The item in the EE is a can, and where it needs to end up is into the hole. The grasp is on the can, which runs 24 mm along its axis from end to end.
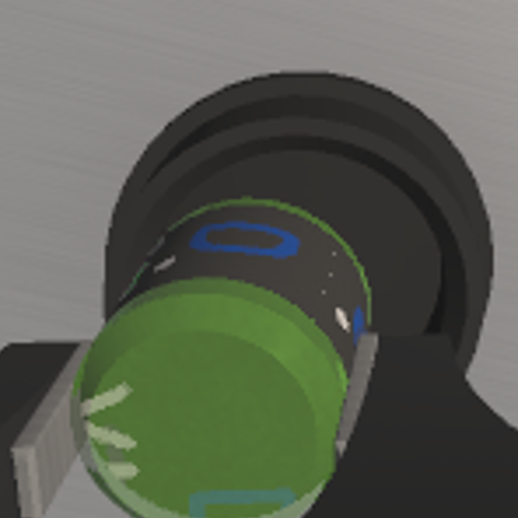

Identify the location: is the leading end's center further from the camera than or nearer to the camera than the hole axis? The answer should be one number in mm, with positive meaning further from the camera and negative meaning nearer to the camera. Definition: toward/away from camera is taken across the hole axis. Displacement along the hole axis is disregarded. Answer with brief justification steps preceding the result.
Leading end at (258, 297), hole at (296, 302)
Gap along the axis ≈ 7.5 mm
Pushed straight in, it lands at (265, 271)
Its miss has a component of 25.4 px nearer to the camera
Scale that way ≈ 9.75 px/mm
Offset = 25.4 / 9.75 = 2.6 mm
Final answer: -2.6

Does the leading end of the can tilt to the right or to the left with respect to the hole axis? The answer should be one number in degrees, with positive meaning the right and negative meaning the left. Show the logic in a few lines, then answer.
Leading end at (258, 297)
20 mm back along its center line: (213, 409)
If it were straight, that would be at (237, 386)
The difference has a component of 20.1 px to the left
At about 13.03 px/mm, that's 20.1 / 13.03 = 1.5 mm
Its back end leans asin(1.5 / 20) = 4° that way, so its leading end points to the right
Final answer: +4

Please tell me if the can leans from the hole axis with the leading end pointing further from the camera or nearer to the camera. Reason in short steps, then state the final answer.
If it were straight, the can would be seen about 20° from end-on
It's seen about 27° from end-on
Its back end leans 27 - 20 = 7° further from the camera, so its leading end points nearer to the camera
Final answer: Nearer
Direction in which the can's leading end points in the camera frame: [0.01, -0.25, 0.97]
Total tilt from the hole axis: 8°
